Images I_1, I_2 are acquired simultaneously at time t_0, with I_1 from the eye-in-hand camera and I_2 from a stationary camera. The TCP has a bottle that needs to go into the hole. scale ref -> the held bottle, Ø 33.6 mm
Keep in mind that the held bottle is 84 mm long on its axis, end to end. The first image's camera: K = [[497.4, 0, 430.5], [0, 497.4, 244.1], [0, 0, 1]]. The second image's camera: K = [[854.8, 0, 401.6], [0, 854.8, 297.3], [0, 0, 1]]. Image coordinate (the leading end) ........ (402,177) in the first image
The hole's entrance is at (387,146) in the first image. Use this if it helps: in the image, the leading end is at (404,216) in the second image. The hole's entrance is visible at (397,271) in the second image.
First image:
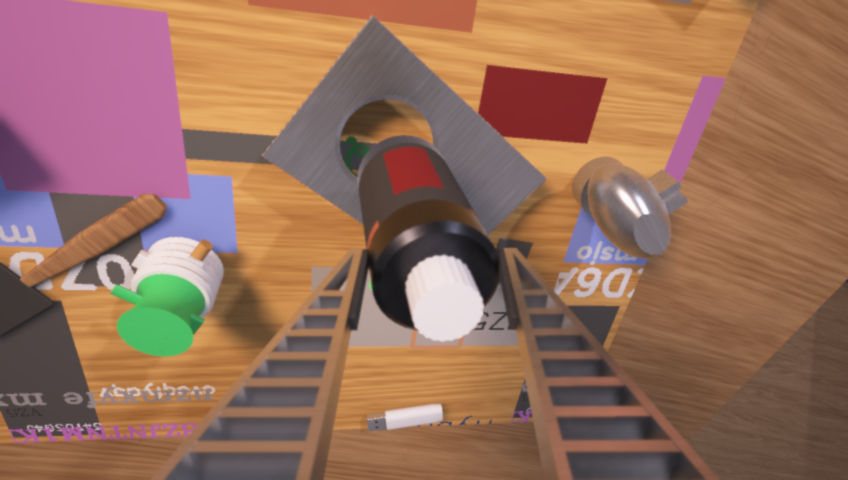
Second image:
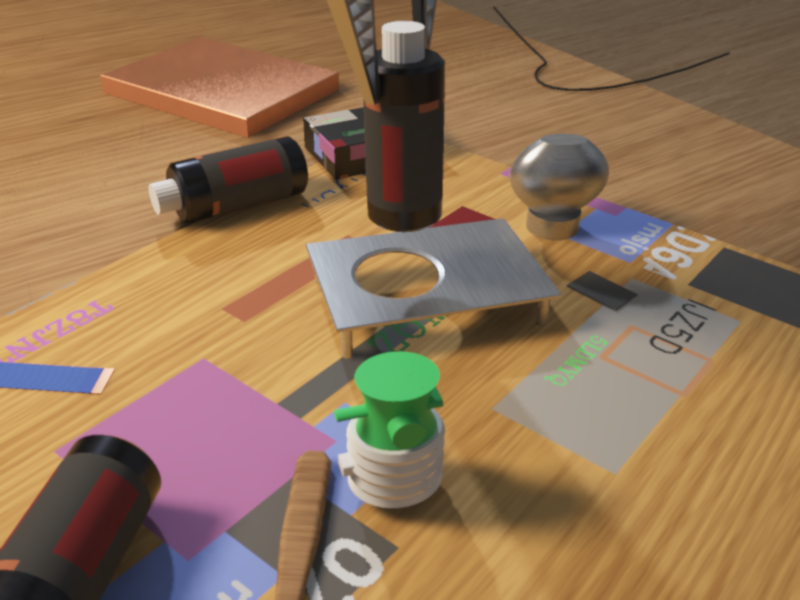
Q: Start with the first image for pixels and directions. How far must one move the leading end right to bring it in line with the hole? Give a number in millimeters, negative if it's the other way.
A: -3

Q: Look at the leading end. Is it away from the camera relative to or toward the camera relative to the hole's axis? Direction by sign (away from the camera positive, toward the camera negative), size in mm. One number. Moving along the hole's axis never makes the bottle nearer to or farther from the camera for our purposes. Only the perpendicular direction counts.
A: 2

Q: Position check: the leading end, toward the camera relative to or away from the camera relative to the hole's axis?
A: away

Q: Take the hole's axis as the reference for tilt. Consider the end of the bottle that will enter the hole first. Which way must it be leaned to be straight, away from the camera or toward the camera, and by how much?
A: Toward the camera, 2°
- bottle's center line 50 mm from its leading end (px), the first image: (424,241)
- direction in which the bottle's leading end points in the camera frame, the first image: [-0.18, -0.49, 0.85]
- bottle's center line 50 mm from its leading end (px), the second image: (404,109)
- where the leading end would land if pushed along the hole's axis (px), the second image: (403,269)
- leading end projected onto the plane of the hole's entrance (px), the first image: (395,149)

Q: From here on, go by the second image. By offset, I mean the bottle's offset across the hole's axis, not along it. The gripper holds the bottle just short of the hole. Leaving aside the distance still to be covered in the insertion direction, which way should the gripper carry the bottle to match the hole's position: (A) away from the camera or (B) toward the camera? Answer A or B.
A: B
